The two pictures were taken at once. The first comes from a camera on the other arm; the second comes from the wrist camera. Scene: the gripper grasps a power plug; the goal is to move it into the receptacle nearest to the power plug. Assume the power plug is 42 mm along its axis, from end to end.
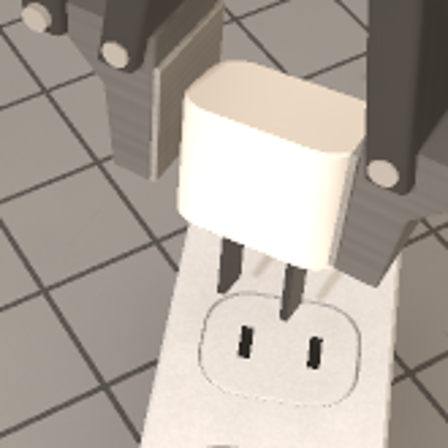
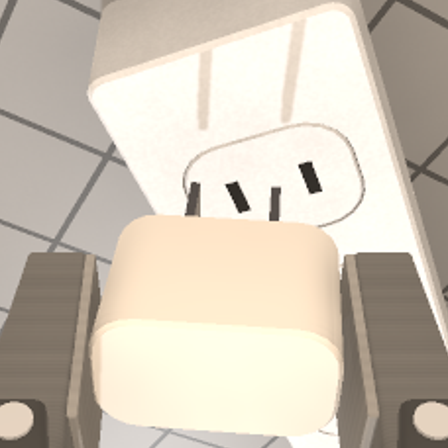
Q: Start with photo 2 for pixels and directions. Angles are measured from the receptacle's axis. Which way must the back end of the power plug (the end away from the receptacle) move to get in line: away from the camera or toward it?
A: Away from the camera

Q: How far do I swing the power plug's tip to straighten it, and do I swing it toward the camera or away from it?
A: 10°, toward the camera

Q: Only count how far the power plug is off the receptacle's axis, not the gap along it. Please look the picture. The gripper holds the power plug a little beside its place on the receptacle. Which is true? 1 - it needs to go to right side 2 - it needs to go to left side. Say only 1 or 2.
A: 1

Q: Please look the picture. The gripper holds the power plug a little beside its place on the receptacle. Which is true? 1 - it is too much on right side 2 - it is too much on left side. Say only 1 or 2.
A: 2

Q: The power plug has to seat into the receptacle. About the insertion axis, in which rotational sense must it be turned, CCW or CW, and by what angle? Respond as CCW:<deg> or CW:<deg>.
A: CCW:21

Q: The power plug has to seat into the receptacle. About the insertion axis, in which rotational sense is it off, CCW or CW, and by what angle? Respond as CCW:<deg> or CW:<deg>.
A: CW:21

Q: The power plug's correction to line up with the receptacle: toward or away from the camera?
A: Away

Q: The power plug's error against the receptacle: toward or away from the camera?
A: Toward

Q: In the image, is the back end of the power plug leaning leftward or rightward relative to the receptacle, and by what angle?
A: Leftward, 3°
